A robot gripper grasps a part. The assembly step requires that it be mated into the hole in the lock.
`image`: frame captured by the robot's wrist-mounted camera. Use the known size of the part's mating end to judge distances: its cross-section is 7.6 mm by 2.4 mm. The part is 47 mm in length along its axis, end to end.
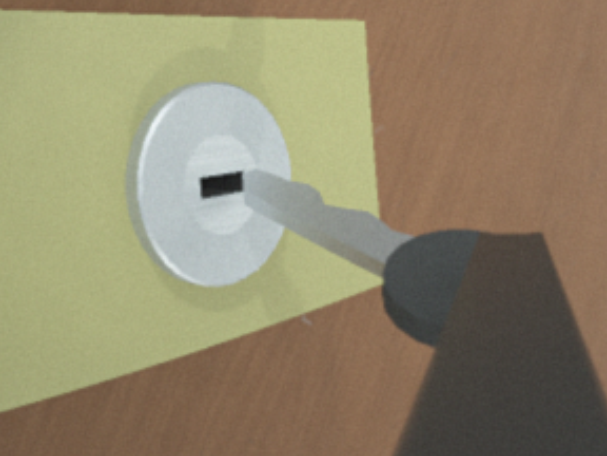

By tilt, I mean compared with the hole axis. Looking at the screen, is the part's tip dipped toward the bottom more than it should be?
No
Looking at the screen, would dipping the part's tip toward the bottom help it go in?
Yes
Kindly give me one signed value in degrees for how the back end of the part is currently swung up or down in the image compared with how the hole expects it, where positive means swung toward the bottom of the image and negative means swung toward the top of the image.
+19°
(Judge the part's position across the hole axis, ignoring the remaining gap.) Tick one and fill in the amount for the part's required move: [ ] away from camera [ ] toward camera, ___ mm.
Toward camera, 4 mm
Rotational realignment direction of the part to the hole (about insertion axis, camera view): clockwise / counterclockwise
clockwise
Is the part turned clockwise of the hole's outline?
No.
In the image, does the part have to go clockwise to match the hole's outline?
Yes.
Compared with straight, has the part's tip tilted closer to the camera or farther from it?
Closer to the camera.
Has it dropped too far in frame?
No
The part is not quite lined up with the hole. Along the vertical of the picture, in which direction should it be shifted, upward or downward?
Downward
